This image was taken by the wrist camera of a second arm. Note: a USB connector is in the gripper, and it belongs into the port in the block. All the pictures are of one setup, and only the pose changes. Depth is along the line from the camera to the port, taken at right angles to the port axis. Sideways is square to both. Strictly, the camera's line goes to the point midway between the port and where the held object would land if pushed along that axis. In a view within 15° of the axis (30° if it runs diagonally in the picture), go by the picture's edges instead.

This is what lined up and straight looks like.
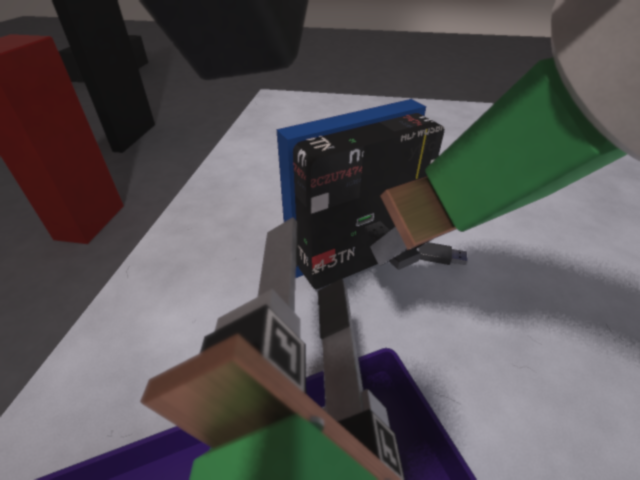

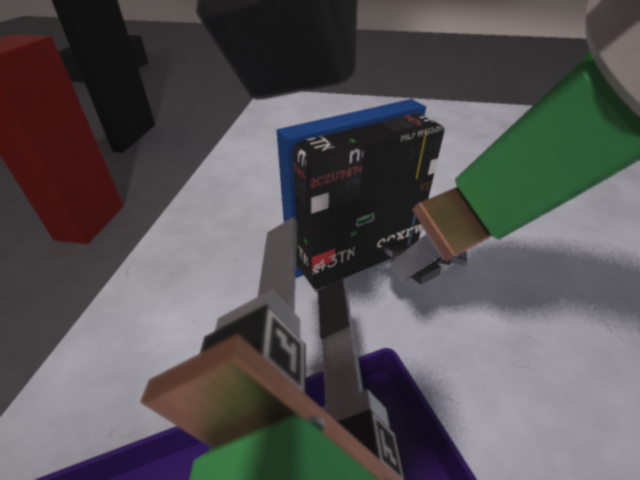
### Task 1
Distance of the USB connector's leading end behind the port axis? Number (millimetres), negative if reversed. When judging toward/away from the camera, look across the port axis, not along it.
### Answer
9

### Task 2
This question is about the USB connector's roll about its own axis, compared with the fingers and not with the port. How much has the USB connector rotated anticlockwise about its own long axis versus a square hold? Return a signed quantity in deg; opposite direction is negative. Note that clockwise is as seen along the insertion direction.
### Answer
0.0
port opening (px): (365, 219)

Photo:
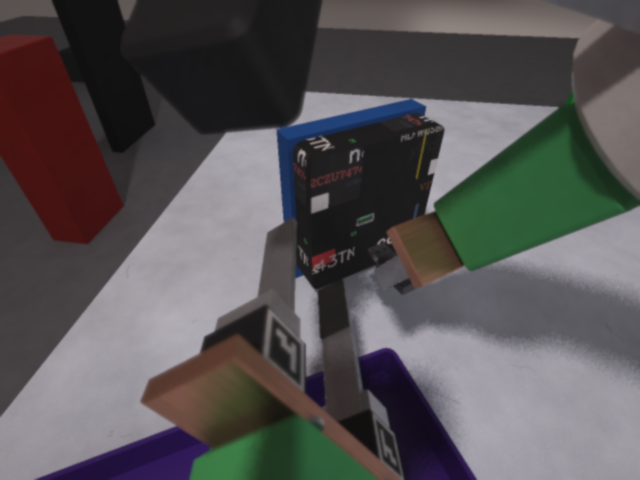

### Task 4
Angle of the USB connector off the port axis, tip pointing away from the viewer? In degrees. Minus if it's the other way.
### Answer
0.0

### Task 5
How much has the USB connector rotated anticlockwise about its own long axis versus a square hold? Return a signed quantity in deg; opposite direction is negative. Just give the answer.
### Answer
-1.1
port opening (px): (365, 219)

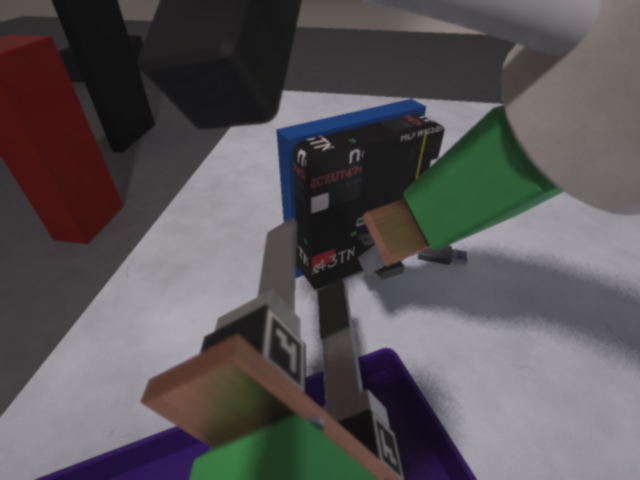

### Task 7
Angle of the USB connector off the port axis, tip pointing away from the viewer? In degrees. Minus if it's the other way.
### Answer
4.2

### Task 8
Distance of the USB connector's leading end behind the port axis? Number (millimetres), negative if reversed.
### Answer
12

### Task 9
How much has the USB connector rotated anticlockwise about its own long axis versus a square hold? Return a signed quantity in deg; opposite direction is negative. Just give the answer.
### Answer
0.7
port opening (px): (365, 219)

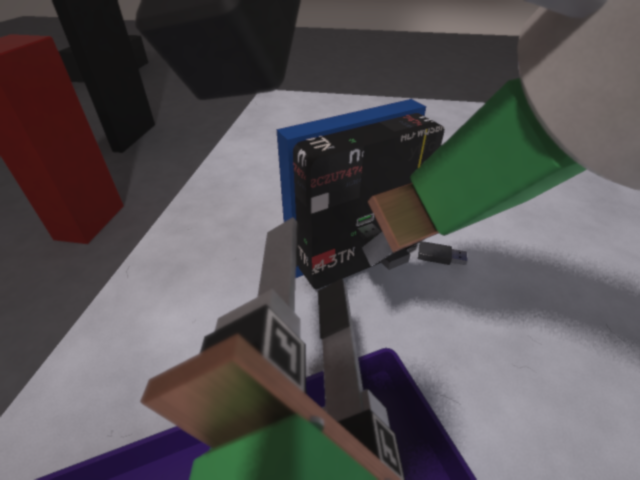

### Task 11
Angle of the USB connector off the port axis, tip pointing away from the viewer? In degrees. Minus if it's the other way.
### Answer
0.3

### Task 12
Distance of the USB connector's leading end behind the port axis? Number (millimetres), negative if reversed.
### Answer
5

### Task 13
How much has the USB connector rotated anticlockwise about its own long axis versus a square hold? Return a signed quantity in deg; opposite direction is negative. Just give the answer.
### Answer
-1.2
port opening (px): (365, 219)

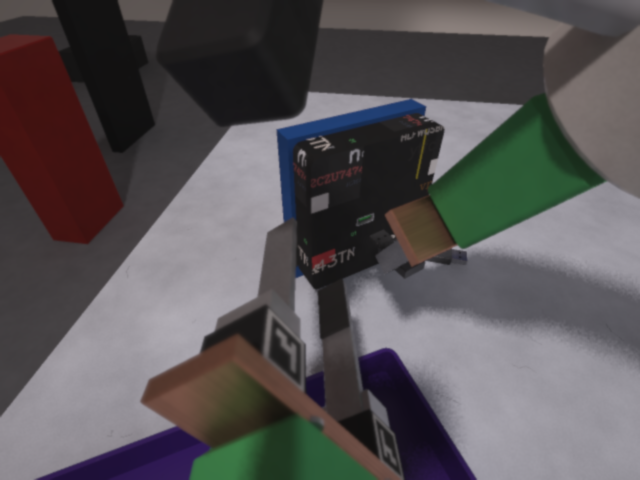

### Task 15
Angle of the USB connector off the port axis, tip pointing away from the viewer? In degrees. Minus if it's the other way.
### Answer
-3.0

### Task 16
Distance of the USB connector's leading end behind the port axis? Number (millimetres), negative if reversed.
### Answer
8

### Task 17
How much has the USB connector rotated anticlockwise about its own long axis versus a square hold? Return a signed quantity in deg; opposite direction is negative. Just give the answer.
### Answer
0.0
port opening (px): (365, 219)

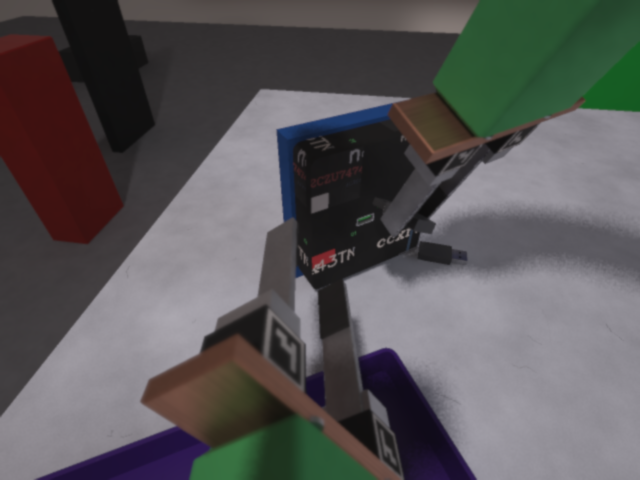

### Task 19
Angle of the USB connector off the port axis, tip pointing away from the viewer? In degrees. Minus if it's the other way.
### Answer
4.9

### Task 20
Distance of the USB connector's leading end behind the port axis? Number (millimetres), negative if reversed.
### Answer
-15

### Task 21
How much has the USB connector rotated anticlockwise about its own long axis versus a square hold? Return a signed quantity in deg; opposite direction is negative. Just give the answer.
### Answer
-28.4
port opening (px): (365, 219)

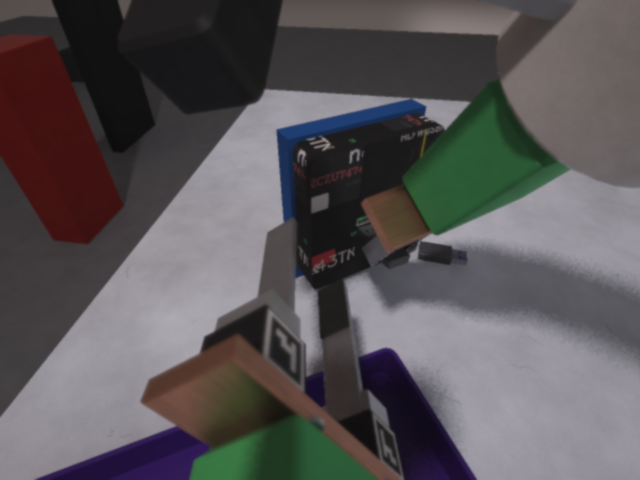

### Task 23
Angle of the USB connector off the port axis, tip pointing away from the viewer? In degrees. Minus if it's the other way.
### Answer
0.0

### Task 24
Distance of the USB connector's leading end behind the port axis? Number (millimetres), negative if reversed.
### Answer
6

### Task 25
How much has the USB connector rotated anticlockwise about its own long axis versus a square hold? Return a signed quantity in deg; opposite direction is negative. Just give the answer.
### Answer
-7.5
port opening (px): (365, 219)
